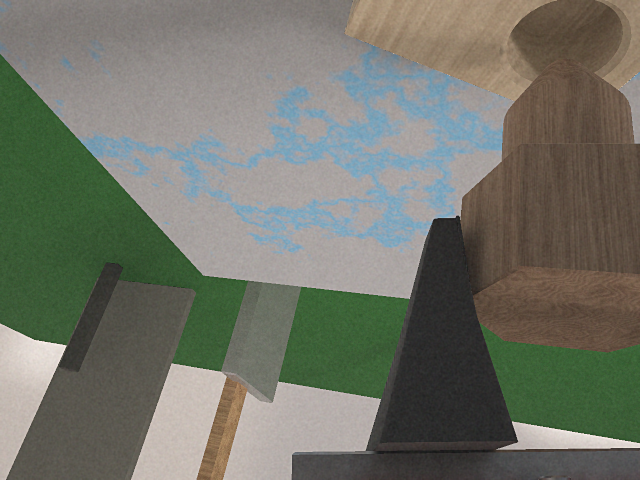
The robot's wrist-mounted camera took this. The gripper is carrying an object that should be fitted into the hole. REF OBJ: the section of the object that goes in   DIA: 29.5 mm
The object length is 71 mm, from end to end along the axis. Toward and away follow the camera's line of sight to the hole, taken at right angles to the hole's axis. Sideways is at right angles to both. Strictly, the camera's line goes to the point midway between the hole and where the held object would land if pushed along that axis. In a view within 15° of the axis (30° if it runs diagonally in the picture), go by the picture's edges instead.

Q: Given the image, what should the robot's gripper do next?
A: It's lined up and straight, so slide it straight in.
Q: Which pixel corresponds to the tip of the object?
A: (562, 73)
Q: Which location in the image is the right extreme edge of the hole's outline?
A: (623, 39)
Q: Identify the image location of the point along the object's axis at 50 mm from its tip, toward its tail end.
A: (567, 230)
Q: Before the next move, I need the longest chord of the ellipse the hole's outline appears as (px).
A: 120 px
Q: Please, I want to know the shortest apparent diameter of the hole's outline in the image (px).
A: 82 px
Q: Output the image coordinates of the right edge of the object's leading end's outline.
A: (583, 70)
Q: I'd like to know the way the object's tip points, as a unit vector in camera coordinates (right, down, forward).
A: [0.20, -0.87, 0.46]
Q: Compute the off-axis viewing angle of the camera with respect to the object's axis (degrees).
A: 44°
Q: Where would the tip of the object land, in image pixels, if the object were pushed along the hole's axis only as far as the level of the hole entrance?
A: (562, 49)
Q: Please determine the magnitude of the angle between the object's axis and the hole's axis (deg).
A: 0°
